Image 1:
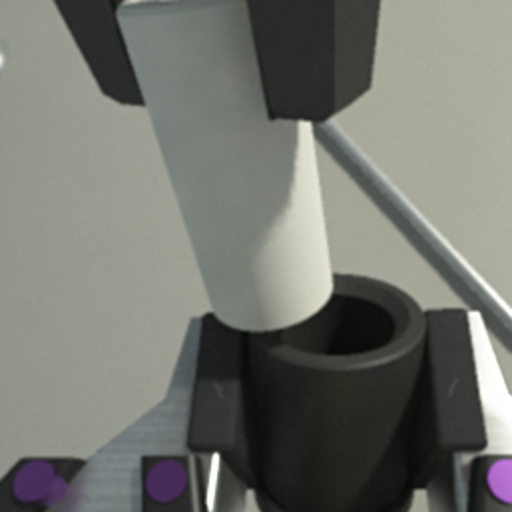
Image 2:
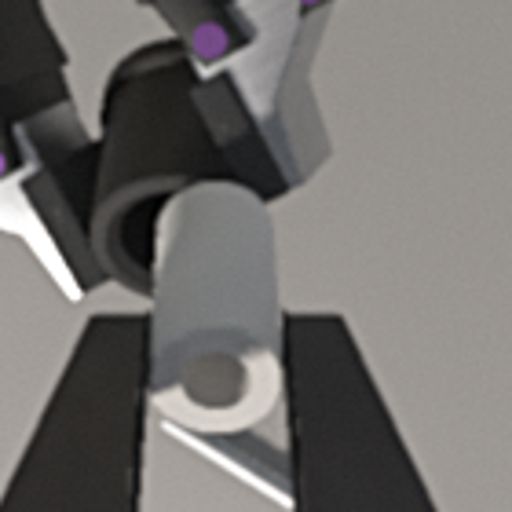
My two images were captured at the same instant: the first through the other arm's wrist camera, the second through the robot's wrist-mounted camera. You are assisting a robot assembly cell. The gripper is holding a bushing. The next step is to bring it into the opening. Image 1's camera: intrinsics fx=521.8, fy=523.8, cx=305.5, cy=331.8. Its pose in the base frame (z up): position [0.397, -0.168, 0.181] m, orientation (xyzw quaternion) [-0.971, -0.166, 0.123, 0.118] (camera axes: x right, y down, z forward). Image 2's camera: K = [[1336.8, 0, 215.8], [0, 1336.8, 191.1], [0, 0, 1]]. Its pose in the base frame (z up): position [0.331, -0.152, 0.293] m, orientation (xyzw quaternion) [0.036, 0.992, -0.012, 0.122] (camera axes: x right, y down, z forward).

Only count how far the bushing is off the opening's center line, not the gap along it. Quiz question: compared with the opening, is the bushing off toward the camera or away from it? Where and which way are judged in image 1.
Toward it
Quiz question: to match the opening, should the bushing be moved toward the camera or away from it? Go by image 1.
Away from it
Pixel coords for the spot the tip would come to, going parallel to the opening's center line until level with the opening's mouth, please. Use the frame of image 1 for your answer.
(273, 319)
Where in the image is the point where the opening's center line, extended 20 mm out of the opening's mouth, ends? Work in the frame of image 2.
(165, 349)
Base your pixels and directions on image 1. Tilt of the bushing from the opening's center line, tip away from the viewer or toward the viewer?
Away
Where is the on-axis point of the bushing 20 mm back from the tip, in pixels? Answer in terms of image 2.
(216, 320)
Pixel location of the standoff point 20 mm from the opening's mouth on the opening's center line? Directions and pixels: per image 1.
(338, 155)
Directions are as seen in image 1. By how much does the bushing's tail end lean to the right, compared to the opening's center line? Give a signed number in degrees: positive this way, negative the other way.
-7
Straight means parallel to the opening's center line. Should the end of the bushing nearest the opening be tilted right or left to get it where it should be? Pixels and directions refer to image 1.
left
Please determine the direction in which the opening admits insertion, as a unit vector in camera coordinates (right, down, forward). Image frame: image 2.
[0.03, -0.63, 0.77]
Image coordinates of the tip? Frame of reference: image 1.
(271, 290)
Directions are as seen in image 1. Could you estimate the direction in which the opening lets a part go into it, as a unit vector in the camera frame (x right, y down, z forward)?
[0.02, 0.84, 0.55]
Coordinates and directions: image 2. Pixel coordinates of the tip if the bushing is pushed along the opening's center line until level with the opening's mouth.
(217, 212)
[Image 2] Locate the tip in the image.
(216, 232)
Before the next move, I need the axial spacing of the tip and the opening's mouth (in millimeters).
4.1
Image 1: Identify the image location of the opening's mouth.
(335, 312)
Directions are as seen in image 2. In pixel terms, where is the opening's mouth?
(174, 243)
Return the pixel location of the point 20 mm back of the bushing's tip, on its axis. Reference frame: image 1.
(234, 127)
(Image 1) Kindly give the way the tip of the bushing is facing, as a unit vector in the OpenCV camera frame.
[0.14, 0.76, 0.64]
